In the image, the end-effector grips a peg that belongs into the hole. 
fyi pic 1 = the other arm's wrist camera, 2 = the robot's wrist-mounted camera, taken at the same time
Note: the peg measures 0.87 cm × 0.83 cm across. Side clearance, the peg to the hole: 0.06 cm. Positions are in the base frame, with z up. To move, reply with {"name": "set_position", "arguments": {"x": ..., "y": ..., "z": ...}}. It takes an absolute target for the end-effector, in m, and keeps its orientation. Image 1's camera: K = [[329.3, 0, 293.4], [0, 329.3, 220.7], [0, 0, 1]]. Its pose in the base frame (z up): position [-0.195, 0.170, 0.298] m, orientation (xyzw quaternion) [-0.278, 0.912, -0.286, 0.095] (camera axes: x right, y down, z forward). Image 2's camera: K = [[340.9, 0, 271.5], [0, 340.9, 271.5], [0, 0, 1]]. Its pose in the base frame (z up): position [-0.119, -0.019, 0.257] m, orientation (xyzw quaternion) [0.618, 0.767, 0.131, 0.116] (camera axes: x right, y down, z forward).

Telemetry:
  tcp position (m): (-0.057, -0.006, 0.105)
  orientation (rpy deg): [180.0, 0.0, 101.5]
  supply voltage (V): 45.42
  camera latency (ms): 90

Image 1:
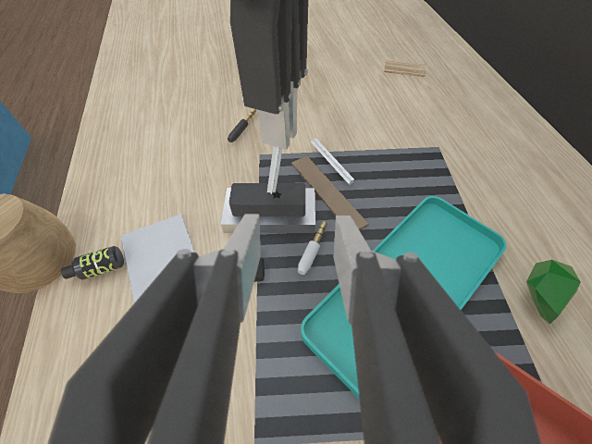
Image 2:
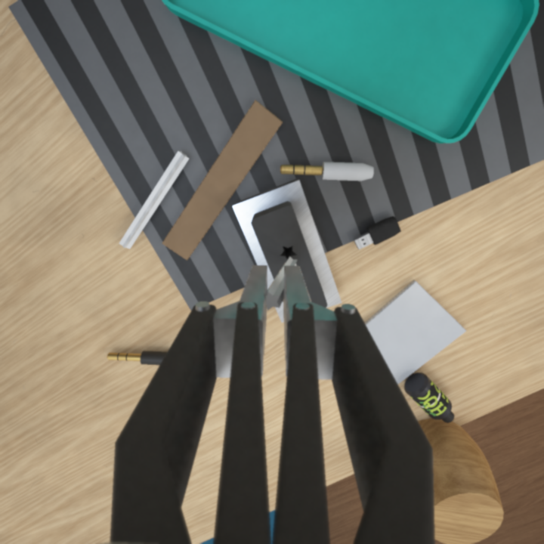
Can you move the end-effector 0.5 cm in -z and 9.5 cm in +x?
{"name": "set_position", "arguments": {"x": 0.038, "y": -0.006, "z": 0.100}}

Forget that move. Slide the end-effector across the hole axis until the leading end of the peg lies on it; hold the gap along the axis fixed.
{"name": "set_position", "arguments": {"x": -0.062, "y": -0.009, "z": 0.105}}
